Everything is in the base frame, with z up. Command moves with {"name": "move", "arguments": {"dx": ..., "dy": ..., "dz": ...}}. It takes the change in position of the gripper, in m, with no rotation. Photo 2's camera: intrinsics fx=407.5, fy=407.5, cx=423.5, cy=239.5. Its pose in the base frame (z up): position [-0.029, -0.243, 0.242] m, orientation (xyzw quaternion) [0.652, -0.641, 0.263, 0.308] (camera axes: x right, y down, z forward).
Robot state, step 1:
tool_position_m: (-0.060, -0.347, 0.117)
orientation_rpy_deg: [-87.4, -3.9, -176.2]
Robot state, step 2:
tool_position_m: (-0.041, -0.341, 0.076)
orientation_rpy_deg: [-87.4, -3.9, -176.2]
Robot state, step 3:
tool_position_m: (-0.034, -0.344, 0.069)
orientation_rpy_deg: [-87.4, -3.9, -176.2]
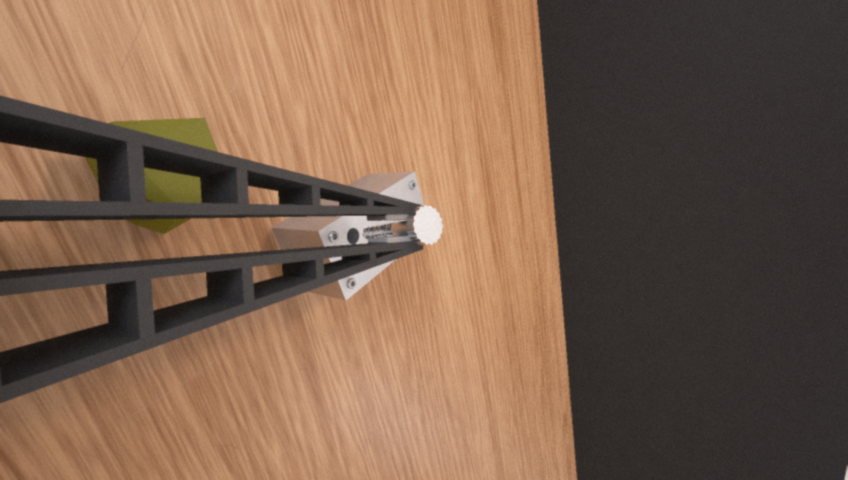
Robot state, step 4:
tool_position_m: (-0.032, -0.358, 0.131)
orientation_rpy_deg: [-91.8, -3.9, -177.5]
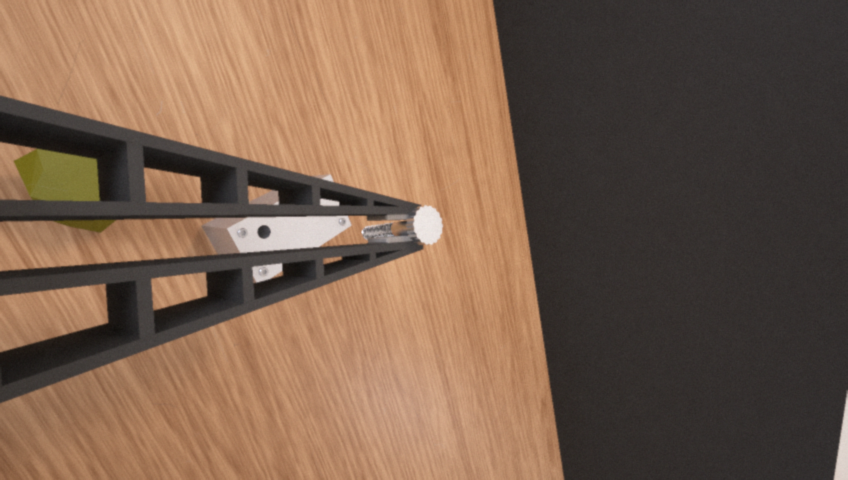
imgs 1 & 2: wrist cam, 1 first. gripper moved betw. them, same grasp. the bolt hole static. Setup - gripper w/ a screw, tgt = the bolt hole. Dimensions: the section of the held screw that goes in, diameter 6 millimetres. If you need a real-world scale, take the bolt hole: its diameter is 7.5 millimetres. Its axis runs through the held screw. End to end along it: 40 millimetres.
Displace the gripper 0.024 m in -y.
{"name": "move", "arguments": {"dx": 0.000, "dy": -0.024, "dz": 0.000}}
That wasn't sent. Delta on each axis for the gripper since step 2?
(0.009, -0.017, 0.055)
